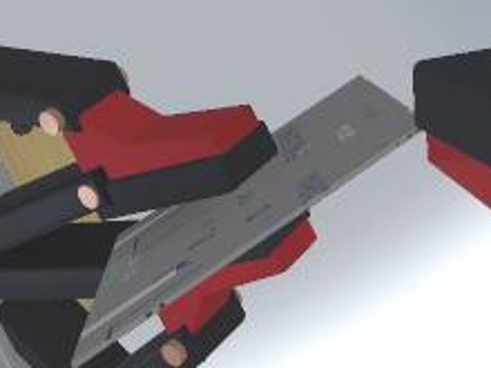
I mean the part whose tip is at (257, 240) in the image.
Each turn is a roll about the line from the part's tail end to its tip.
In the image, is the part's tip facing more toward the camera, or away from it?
Toward
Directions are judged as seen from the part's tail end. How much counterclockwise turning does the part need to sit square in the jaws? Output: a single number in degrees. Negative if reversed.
+6
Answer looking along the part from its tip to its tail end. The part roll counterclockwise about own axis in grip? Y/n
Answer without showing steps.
Yes
